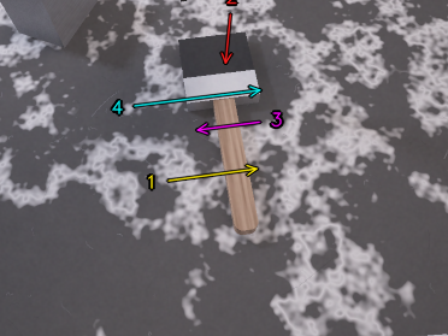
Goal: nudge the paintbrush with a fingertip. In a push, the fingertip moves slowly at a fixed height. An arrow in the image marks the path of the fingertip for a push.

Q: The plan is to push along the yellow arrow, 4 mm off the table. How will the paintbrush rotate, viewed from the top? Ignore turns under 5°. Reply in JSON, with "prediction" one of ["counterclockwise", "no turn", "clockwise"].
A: {"prediction": "counterclockwise"}
